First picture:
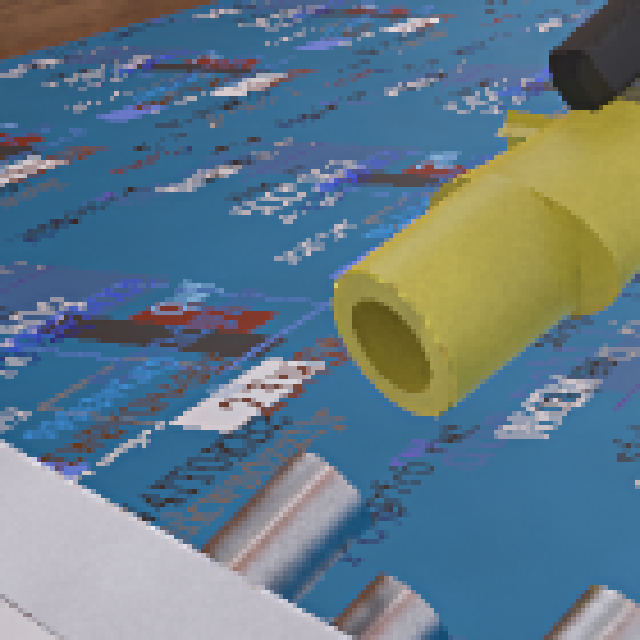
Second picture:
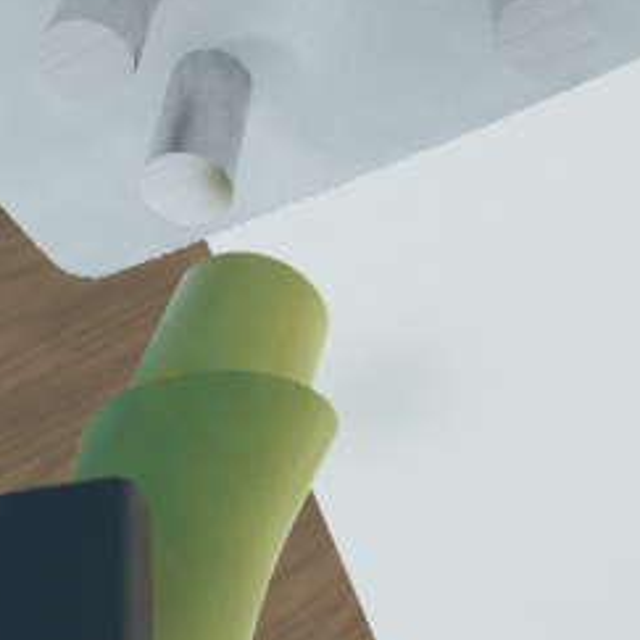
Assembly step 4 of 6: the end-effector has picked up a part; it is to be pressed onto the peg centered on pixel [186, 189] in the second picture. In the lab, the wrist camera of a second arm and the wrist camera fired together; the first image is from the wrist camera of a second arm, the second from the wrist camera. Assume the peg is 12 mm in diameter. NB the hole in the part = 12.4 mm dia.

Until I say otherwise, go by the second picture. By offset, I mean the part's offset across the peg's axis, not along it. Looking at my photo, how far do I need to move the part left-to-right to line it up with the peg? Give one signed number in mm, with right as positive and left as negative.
-10.9 mm
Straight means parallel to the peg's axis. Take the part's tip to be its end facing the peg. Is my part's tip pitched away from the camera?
Yes.
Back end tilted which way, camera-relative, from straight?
Toward the camera.
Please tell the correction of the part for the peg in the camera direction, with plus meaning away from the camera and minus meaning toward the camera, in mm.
-6.1 mm
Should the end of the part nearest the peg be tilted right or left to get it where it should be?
left
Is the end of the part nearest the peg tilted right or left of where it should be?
right
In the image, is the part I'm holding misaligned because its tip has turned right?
Yes
